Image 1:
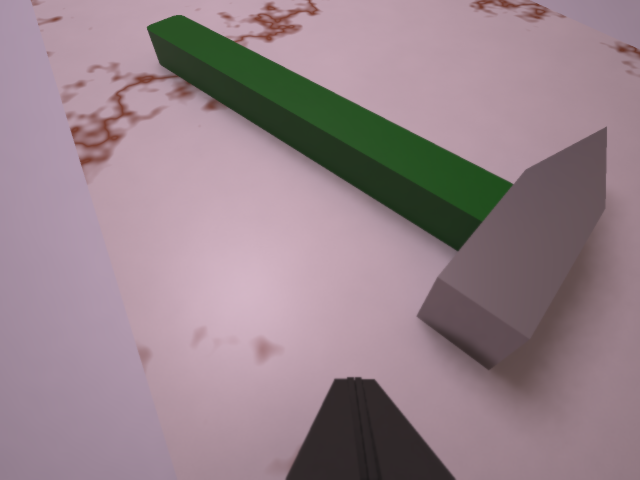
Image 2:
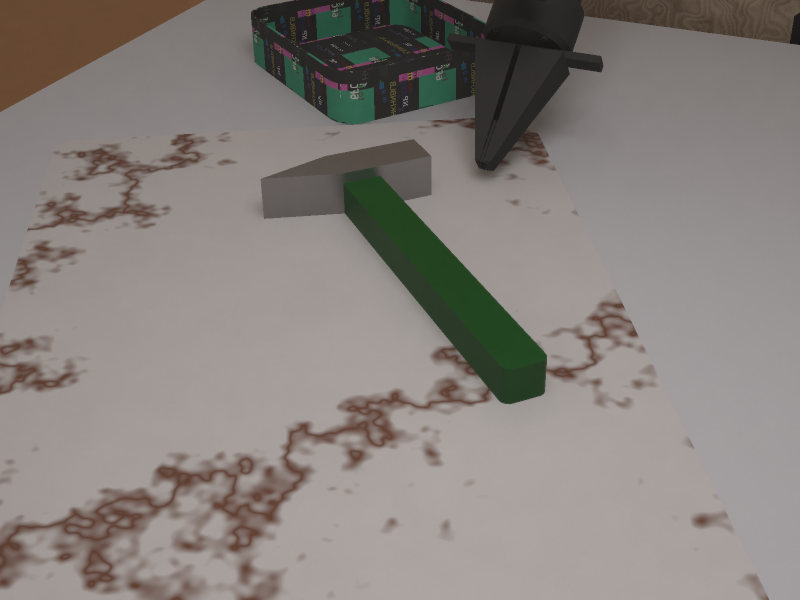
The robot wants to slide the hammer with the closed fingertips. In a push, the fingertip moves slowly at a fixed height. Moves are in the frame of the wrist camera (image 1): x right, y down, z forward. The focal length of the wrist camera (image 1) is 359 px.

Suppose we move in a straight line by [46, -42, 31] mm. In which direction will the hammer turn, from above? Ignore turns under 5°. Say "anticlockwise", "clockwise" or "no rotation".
no rotation

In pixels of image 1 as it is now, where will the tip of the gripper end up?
[469, 246]

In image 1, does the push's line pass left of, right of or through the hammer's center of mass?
Through it
